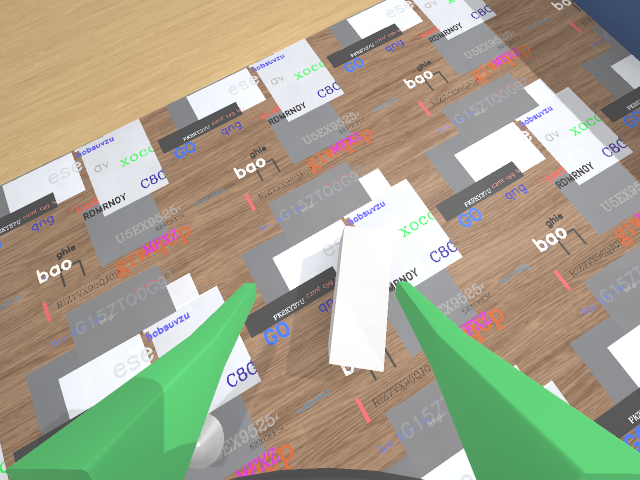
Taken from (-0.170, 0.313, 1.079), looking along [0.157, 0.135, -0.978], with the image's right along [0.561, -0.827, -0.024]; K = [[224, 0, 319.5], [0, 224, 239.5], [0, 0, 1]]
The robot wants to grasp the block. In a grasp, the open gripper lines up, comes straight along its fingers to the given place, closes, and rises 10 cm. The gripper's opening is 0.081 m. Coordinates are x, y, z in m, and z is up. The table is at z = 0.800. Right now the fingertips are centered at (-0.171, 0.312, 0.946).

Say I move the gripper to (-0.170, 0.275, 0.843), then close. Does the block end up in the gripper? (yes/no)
yes
